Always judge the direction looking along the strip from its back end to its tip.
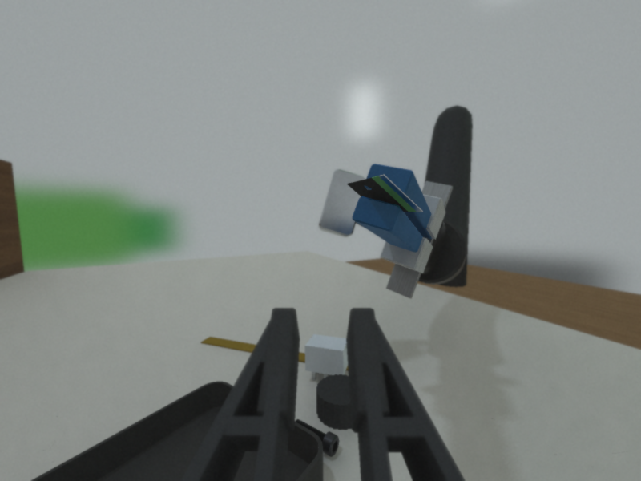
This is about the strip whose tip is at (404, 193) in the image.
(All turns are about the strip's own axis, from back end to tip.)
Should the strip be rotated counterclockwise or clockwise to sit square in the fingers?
clockwise
